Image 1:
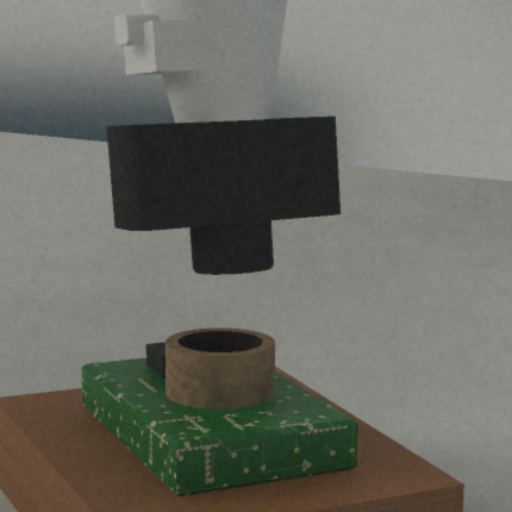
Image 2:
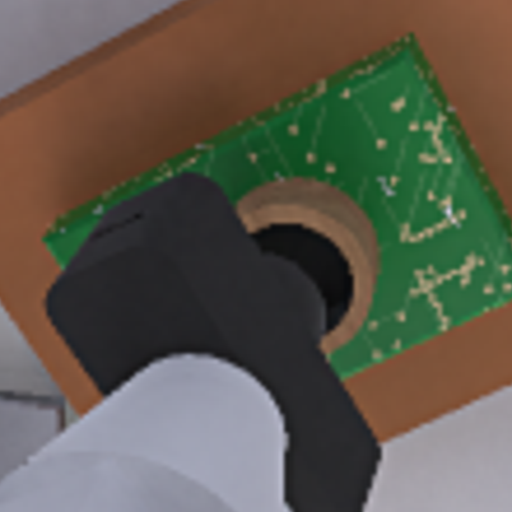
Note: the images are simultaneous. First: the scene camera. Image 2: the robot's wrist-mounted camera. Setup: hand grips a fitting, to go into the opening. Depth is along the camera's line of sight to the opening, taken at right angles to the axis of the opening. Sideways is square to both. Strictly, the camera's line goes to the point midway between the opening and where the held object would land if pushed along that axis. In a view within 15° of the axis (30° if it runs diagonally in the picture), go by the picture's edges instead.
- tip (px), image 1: (233, 269)
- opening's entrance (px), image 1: (220, 341)
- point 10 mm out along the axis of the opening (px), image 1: (220, 294)
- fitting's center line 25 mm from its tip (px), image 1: (225, 146)
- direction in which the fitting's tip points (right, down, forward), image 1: [0.04, 0.98, 0.17]
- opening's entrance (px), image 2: (290, 283)
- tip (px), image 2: (264, 308)
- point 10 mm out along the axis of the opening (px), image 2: (280, 312)
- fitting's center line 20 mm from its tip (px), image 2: (225, 385)
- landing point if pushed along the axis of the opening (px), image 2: (280, 266)
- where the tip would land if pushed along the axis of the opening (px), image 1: (233, 340)

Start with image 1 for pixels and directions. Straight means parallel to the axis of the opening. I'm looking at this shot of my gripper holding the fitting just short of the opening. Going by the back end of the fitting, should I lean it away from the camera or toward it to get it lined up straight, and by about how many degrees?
Toward the camera, 6°

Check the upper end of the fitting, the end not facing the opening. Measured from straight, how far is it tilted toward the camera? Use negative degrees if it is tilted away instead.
-6°

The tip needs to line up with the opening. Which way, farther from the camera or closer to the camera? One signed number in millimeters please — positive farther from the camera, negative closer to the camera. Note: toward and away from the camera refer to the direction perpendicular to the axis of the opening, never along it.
-1

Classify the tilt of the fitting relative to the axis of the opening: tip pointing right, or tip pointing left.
right

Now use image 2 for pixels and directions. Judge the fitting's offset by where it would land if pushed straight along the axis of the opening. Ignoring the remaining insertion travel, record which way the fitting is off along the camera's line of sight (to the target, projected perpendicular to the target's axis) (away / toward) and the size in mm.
Toward, 2 mm

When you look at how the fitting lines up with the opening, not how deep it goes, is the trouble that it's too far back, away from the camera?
No

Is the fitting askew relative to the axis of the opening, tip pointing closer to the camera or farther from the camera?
closer

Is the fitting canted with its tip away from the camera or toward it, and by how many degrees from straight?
Tip toward the camera, 6°
